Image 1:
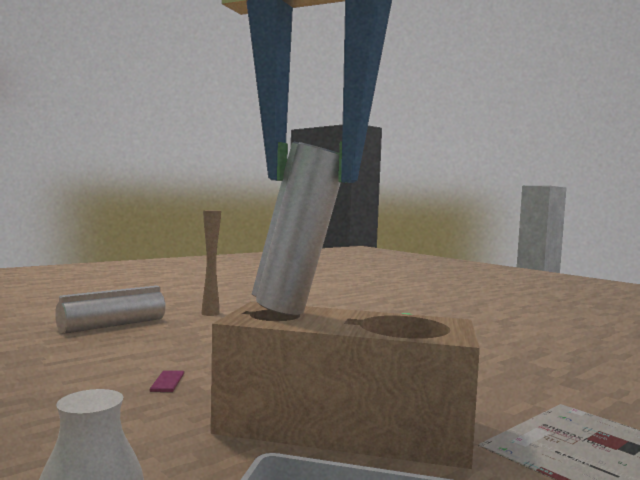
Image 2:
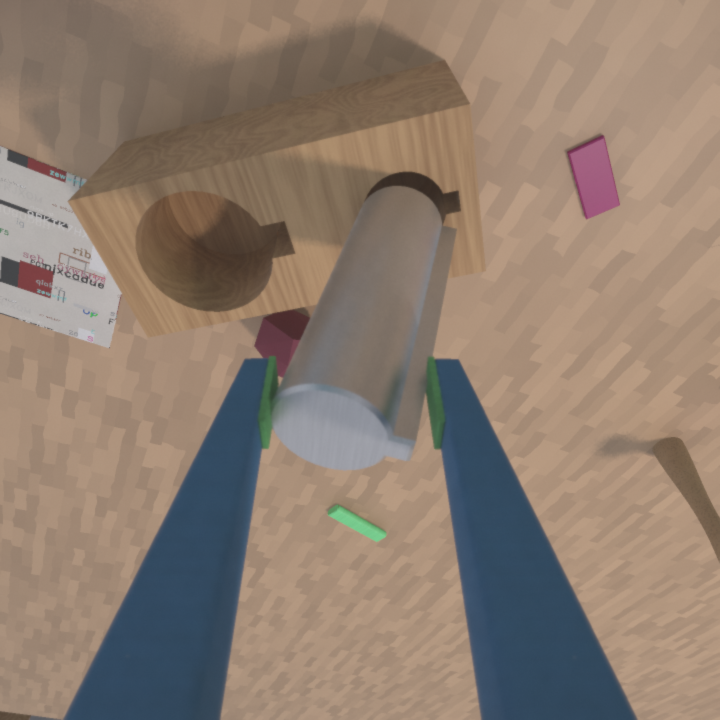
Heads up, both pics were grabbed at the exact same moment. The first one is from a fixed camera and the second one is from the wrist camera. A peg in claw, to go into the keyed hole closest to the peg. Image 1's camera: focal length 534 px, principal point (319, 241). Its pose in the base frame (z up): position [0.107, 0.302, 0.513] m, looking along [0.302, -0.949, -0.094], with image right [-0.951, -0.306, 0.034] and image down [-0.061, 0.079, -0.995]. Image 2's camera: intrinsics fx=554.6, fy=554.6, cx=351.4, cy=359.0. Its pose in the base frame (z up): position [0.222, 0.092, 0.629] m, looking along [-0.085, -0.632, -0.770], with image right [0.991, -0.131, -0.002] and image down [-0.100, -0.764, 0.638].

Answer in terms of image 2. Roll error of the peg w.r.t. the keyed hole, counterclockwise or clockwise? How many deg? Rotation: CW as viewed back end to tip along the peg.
Clockwise, 20 degrees

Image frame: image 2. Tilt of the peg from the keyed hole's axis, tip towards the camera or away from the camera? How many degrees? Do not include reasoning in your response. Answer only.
Towards, 1 degree

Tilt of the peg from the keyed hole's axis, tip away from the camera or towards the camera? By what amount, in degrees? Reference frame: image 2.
Towards, 1 degree

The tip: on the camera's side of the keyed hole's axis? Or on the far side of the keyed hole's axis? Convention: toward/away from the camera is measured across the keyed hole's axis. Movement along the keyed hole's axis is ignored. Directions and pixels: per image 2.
Far side

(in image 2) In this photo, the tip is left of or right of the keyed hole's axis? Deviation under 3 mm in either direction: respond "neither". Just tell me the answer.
neither

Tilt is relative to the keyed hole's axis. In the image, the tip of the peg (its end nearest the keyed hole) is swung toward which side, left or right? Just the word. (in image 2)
right
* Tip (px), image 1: (279, 306)
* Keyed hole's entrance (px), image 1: (275, 315)
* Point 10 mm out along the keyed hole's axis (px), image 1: (275, 299)
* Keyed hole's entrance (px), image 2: (404, 212)
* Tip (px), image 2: (400, 224)
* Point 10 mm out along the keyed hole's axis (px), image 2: (406, 225)
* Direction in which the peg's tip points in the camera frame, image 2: [0.23, -0.67, 0.71]
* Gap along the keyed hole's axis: 5 mm
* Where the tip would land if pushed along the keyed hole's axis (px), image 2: (399, 218)
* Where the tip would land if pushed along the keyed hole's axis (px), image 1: (279, 314)

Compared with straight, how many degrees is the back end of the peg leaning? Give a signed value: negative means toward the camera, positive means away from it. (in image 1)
-3°

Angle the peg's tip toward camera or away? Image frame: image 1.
toward
